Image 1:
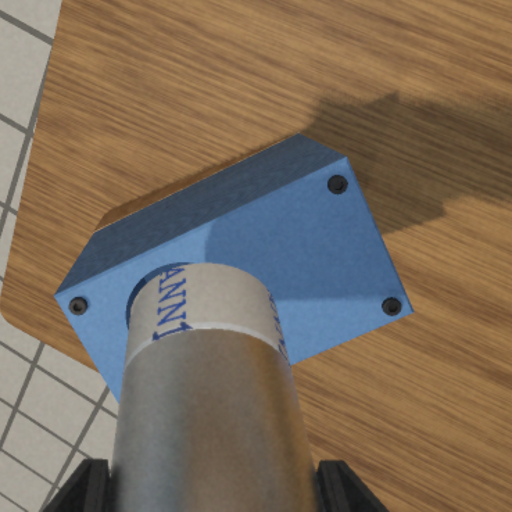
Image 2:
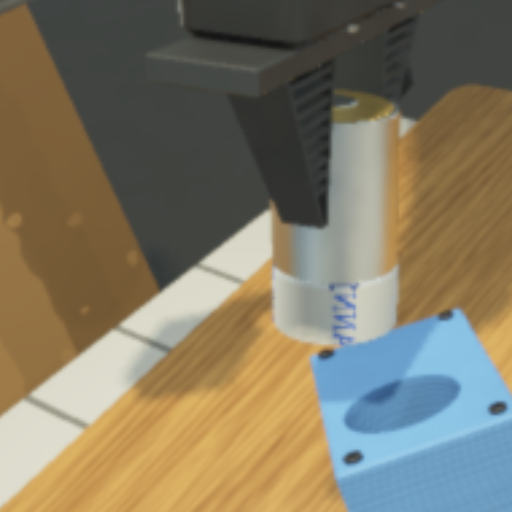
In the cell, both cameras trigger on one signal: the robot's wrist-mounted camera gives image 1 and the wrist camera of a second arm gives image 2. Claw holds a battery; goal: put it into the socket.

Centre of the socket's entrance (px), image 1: (183, 317)
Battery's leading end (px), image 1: (203, 318)
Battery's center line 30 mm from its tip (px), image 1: (210, 451)
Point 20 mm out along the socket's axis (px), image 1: (182, 357)
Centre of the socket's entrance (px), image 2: (402, 402)
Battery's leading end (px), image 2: (335, 319)
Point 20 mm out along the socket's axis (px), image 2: (381, 339)
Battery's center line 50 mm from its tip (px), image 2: (334, 146)
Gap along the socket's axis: 25.7 mm
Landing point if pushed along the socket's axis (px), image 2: (363, 400)
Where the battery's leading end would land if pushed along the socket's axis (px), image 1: (201, 272)
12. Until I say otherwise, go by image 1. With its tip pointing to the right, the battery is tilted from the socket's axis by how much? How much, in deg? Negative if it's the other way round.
-1.0
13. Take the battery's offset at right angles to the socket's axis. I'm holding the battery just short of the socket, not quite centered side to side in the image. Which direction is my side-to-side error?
Rightward.
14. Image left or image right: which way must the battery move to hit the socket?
Image left
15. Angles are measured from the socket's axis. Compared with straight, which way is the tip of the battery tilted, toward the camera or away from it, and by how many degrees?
Toward the camera, 17.8°
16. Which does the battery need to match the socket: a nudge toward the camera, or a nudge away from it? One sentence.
It needs a nudge away from the camera.
